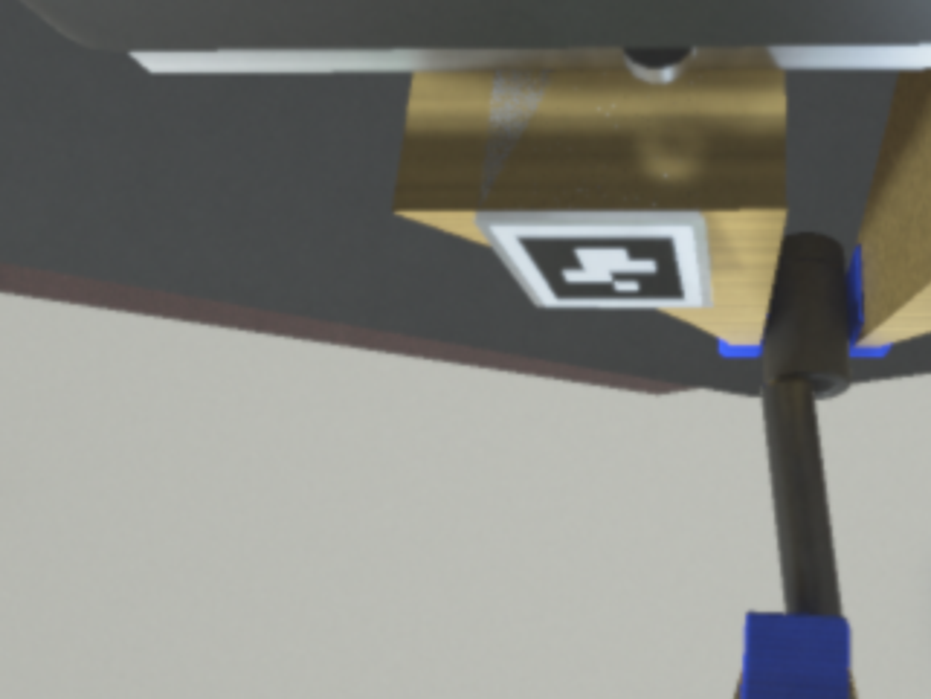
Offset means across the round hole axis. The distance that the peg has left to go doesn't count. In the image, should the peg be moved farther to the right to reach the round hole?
Yes

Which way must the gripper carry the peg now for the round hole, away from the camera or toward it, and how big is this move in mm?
Away from the camera, 5.4 mm.

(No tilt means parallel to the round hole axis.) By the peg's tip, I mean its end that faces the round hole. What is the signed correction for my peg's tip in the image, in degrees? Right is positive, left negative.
6°

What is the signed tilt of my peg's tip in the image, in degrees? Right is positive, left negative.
-6°

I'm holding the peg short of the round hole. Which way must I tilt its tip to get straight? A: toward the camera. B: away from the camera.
B

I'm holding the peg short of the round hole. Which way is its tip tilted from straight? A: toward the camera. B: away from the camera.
A
